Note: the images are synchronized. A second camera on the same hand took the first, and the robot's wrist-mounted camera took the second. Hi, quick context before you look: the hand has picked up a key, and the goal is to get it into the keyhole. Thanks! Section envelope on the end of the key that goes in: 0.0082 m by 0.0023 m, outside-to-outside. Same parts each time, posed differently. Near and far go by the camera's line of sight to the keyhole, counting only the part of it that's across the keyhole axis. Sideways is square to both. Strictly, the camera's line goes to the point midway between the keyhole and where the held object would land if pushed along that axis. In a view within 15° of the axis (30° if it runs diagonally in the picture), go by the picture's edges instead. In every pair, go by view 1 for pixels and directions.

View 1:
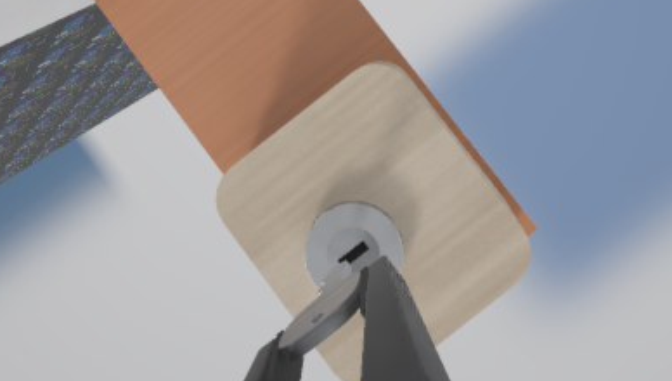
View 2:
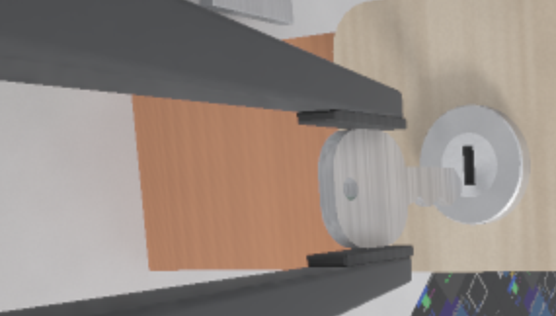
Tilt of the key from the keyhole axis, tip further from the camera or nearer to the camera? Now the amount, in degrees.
0°
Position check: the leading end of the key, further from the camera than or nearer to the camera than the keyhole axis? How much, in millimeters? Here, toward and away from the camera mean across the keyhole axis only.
3.6 mm further
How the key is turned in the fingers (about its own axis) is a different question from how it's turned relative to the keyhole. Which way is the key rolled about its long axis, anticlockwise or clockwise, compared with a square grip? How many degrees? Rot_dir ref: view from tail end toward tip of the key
0°
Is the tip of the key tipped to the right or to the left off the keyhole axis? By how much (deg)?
0°
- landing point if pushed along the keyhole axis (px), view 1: (339, 264)

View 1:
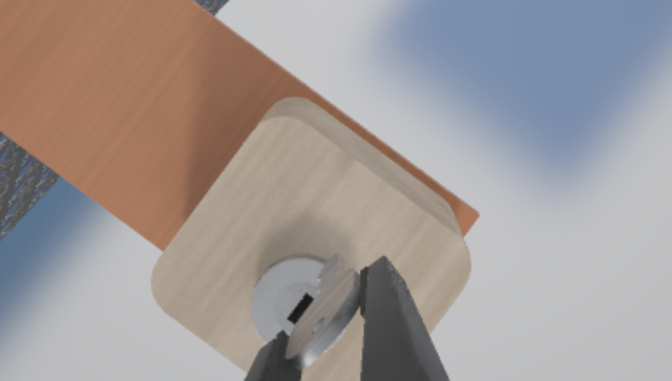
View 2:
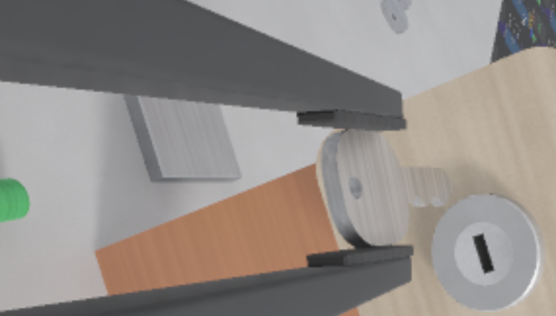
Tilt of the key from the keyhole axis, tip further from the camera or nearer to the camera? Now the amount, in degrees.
0°
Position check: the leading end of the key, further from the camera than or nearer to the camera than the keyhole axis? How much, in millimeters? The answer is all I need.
14.7 mm nearer
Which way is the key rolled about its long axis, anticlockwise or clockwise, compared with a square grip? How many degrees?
10° anticlockwise
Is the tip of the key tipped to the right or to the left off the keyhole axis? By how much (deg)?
0°
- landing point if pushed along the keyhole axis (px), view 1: (332, 257)

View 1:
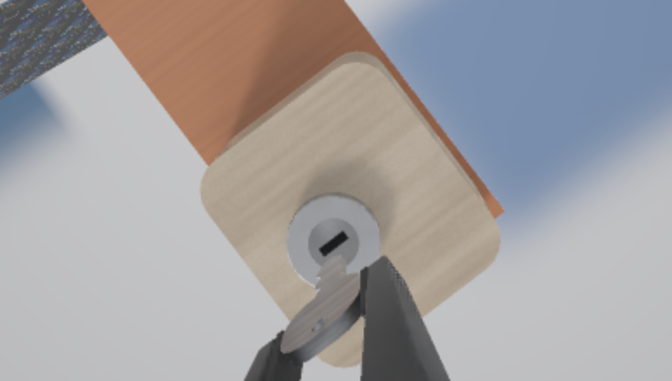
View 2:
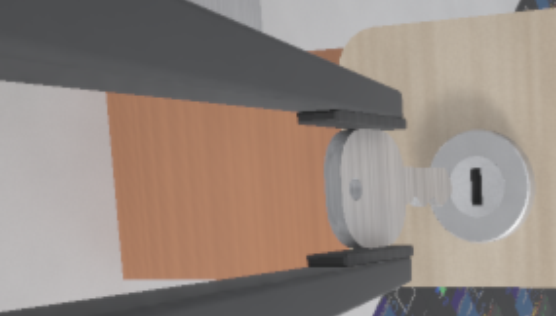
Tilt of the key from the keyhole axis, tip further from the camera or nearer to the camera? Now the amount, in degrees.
0°
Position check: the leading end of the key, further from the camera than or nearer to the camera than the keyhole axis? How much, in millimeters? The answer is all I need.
0.0 mm
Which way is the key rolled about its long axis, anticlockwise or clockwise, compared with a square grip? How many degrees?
0°
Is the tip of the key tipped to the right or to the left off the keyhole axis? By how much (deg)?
0°
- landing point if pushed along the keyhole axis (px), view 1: (333, 243)

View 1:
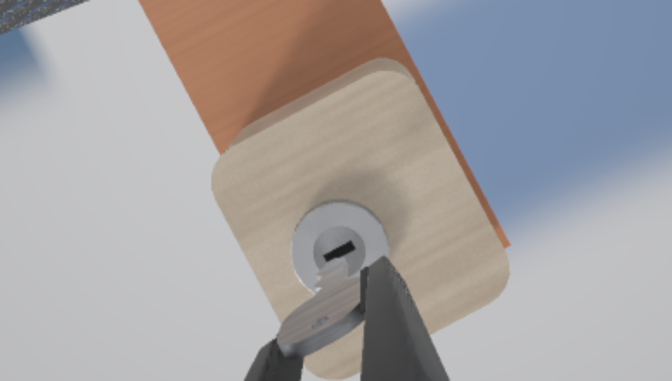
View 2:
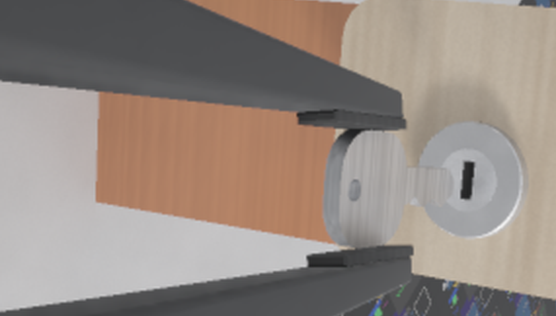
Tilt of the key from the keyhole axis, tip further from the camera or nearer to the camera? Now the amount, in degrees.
1° further
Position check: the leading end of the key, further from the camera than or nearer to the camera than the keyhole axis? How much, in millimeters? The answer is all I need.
0.5 mm further
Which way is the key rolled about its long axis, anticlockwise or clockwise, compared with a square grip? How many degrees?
9° clockwise
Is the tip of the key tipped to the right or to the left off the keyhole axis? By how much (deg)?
1° right
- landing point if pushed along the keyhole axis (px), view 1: (334, 253)

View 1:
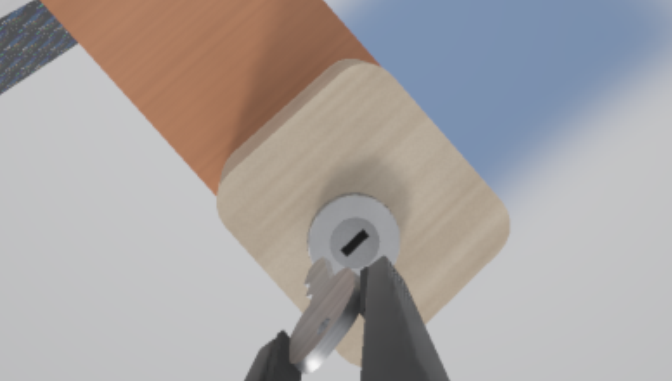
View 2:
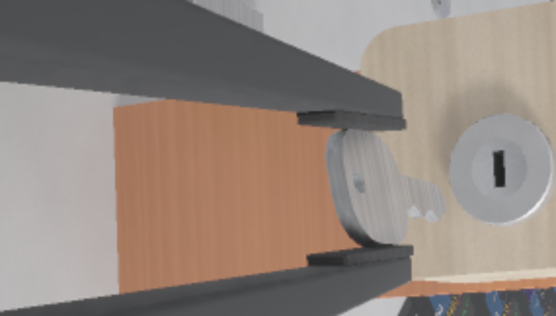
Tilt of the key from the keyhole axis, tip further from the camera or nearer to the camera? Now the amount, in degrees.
2° nearer
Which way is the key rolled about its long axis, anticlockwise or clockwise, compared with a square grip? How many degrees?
12° anticlockwise
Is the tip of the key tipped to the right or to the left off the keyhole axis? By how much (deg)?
1° right
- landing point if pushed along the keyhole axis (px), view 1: (310, 248)
